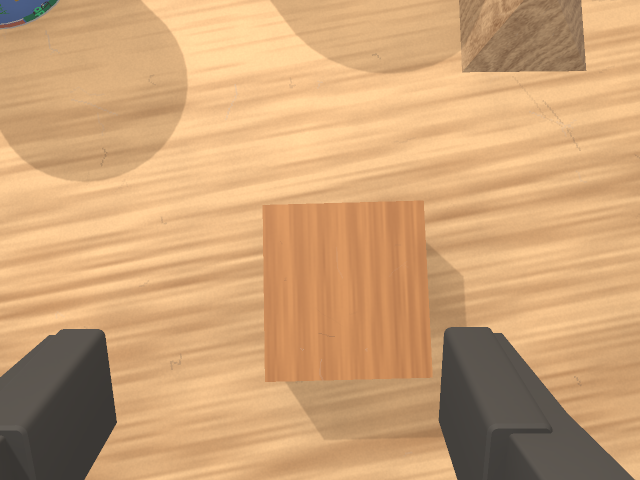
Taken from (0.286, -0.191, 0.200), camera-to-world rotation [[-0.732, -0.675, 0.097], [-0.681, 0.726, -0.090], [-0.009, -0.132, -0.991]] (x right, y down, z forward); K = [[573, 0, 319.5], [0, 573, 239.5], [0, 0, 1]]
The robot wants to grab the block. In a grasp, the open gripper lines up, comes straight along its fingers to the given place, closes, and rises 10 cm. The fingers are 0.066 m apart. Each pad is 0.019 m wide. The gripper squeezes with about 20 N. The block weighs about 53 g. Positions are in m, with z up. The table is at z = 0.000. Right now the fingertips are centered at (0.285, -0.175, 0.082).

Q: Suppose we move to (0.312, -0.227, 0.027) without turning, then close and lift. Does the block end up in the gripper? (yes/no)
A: yes

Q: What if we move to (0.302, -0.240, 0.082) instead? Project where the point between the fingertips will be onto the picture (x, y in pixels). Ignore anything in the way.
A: (427, 96)

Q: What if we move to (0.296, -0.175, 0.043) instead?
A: (259, 336)
